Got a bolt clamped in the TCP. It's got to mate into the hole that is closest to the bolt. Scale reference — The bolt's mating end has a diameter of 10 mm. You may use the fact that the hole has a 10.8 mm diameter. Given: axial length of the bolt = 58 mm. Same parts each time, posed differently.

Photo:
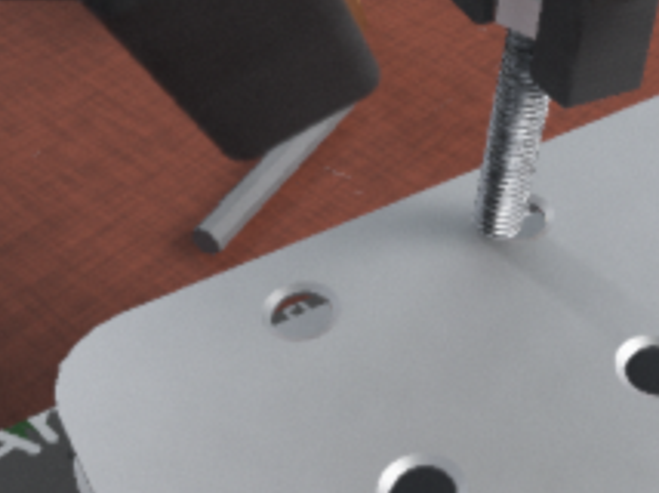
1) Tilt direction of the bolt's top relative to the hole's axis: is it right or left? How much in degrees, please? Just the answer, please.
right, 7 deg

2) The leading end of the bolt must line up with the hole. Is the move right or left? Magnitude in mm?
right, 4 mm

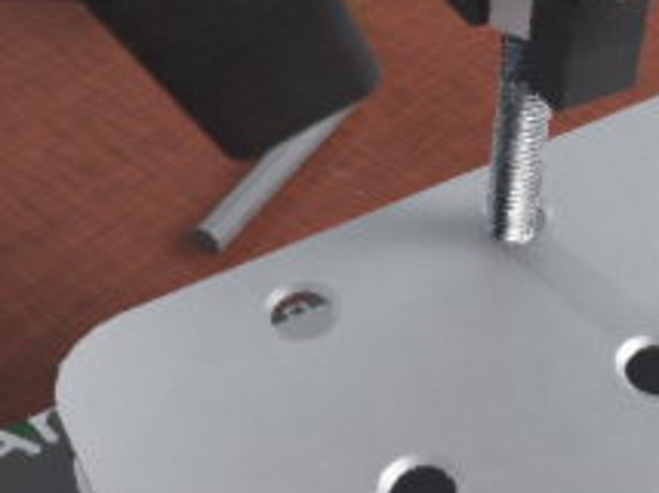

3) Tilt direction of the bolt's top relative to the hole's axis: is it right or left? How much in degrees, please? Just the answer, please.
right, 3 deg

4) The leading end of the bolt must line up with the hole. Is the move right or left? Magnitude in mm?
right, 2 mm

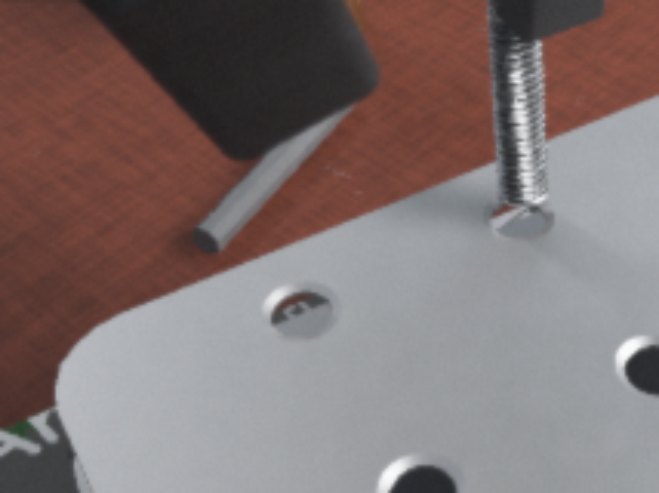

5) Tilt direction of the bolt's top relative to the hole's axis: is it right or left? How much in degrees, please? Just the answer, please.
left, 5 deg

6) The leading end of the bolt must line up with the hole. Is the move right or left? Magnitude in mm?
left, 1 mm

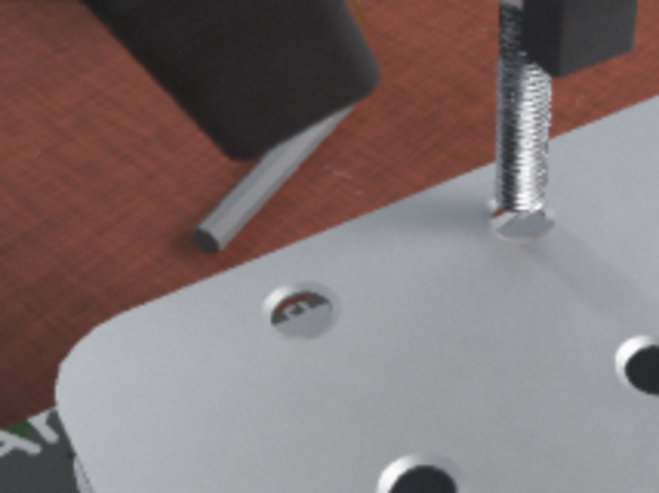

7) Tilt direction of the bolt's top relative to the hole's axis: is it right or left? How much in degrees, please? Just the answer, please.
0 deg

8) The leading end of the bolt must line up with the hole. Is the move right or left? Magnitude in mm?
0 mm

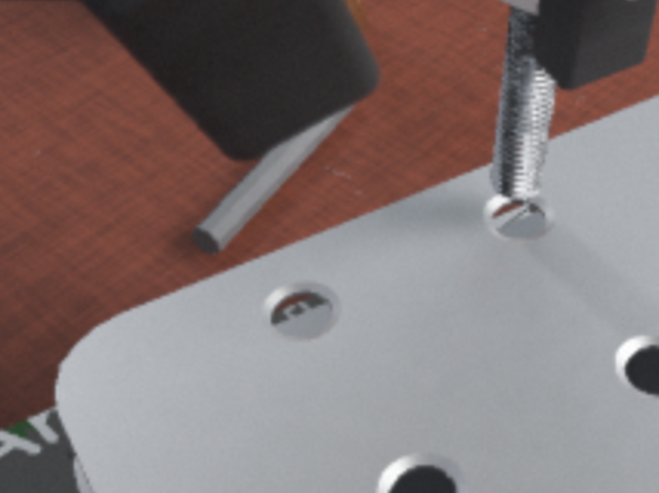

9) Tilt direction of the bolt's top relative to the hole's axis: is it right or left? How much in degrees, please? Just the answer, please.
right, 4 deg

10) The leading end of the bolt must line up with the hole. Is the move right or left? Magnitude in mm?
right, 1 mm
